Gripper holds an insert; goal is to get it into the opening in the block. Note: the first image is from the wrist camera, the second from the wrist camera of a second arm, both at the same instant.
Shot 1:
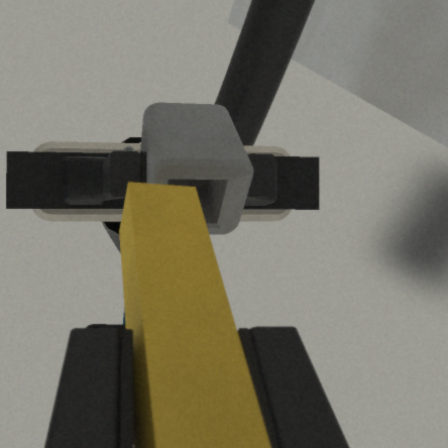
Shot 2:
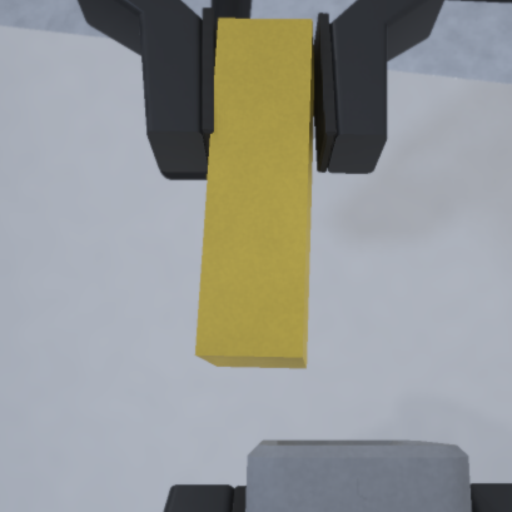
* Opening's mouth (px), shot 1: (194, 204)
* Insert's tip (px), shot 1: (156, 209)
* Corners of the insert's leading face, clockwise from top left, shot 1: (128, 181), (195, 186), (180, 234), (119, 231)
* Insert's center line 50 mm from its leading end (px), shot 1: (190, 410)
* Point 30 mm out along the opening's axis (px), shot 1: (214, 285)
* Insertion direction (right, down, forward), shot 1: [-0.09, -0.65, 0.76]
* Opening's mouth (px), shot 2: (342, 442)
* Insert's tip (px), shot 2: (255, 362)
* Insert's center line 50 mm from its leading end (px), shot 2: (268, 99)
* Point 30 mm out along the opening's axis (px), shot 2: (341, 252)
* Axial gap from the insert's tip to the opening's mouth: 13.0 mm
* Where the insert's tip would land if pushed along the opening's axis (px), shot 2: (253, 440)
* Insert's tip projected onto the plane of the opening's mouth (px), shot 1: (151, 178)
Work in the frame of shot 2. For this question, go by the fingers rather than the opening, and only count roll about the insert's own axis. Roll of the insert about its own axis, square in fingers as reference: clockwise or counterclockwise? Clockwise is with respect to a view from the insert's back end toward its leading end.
Clockwise
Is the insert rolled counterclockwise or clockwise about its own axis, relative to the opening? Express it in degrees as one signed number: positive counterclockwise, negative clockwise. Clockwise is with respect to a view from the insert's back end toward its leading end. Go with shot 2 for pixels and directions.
-5
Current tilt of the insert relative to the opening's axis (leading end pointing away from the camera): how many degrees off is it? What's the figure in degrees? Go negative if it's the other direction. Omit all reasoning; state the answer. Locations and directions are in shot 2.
0
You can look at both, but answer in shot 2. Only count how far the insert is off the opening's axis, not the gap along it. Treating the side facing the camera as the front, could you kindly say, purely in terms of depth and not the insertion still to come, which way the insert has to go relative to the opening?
Toward the front
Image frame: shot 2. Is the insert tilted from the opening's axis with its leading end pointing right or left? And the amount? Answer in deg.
Left, 1 degree
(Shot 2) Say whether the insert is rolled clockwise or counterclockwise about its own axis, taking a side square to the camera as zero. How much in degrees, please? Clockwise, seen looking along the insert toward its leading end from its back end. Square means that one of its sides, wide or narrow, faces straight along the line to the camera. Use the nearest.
Clockwise, 8 degrees
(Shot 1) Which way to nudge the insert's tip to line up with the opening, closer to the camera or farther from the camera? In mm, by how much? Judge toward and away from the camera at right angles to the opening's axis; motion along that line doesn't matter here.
Farther, 12.8 mm
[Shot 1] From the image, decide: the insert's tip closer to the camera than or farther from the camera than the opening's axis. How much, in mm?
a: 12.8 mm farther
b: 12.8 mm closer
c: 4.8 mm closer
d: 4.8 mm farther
b
